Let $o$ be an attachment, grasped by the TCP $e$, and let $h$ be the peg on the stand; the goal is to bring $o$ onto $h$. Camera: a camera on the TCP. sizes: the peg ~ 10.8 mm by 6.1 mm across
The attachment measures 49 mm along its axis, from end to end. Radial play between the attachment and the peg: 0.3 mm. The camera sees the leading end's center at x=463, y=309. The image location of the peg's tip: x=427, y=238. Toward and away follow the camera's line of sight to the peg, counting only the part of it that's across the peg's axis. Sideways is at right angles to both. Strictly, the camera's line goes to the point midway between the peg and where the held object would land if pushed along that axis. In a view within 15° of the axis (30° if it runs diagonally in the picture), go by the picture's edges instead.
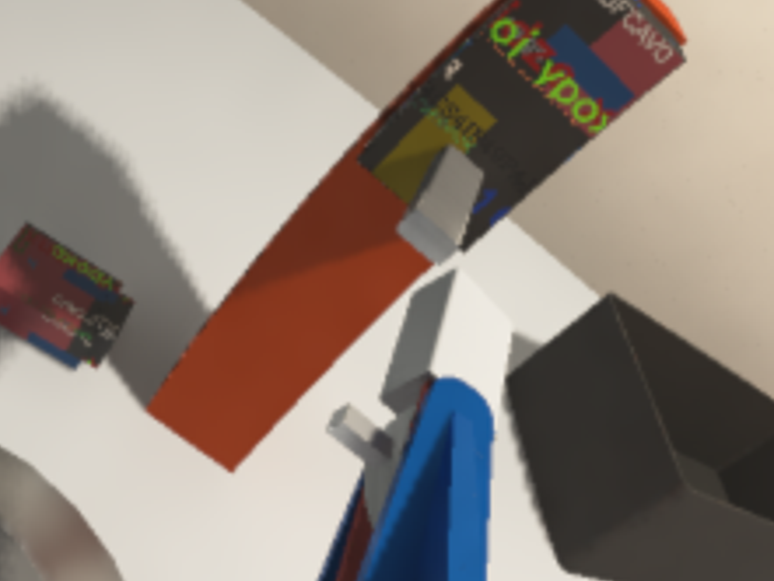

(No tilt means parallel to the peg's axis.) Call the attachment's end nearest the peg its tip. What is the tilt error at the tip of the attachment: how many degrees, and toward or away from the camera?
10° toward the camera

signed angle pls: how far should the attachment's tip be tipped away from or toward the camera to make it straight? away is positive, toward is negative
+10°

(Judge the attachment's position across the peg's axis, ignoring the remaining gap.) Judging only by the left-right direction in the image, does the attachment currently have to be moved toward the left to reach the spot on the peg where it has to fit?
Yes

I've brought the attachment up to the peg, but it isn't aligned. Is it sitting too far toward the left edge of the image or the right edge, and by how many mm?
The right edge, 9.8 mm

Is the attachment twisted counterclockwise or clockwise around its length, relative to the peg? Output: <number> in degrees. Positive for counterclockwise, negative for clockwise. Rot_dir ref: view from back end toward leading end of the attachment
-10

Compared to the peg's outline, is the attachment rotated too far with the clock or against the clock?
with

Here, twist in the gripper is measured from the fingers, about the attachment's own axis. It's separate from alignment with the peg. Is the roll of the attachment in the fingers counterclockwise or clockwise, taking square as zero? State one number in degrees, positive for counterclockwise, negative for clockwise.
-15

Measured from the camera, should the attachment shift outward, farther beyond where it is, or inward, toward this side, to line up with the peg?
Inward

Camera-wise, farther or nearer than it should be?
Farther
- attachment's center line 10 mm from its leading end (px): x=453, y=348
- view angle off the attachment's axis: 41°
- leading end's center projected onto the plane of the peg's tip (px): x=472, y=275
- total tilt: 10°
